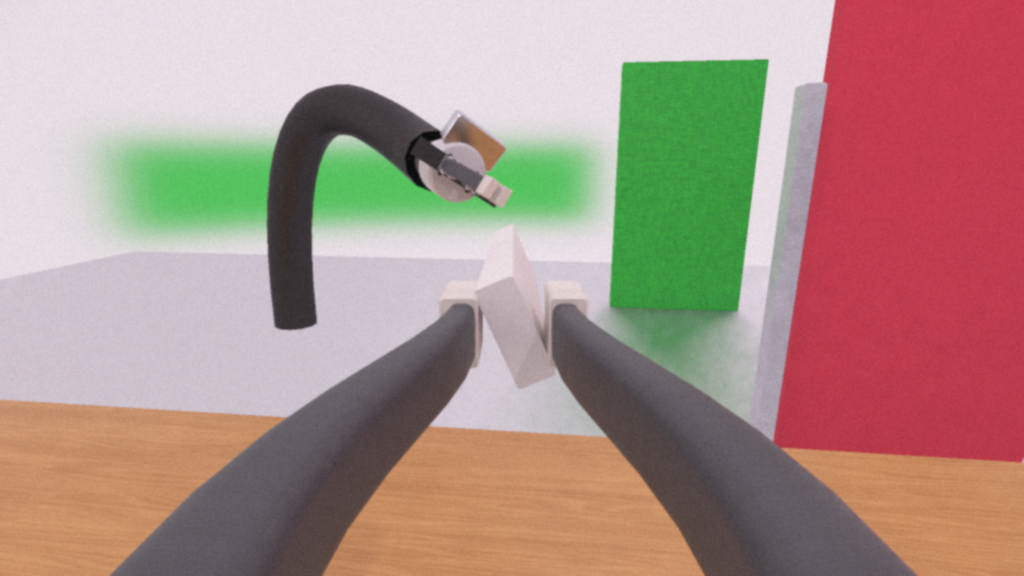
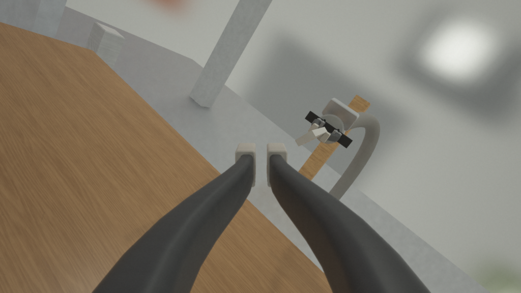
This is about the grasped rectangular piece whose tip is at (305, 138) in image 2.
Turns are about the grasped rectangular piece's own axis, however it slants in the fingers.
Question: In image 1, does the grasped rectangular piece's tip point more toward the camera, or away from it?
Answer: Away

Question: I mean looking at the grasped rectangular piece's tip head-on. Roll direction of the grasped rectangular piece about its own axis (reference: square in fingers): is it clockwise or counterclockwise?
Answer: Clockwise

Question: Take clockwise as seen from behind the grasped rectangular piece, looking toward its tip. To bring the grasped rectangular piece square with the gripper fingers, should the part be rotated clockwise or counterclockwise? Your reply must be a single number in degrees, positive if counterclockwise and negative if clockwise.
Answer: -23.4
